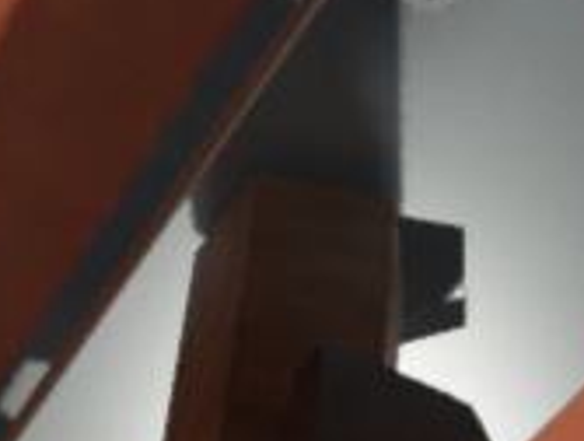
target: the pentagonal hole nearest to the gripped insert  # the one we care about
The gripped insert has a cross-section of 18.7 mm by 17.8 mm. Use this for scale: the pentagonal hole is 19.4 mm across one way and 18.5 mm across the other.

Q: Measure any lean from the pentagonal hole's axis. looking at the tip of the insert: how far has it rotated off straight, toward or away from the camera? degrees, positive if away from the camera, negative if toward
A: -5°

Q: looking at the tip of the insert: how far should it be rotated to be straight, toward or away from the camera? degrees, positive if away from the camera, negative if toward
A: +5°

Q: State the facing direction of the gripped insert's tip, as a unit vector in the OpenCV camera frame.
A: [0.09, -0.77, 0.63]

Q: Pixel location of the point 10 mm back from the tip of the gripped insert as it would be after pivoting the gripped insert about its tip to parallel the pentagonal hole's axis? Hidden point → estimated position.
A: [305, 326]

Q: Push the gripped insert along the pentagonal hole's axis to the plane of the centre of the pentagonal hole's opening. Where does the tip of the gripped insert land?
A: [308, 237]

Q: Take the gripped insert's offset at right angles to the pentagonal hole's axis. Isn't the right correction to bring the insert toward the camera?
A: No

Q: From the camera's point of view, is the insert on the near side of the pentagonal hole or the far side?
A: The near side.

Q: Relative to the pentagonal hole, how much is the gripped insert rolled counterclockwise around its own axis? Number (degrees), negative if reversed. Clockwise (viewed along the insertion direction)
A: 0

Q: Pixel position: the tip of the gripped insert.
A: [307, 245]

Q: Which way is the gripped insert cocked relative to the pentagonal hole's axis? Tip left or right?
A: Right

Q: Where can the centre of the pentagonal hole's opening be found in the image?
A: [372, 283]

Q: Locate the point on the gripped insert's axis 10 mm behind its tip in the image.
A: [297, 334]
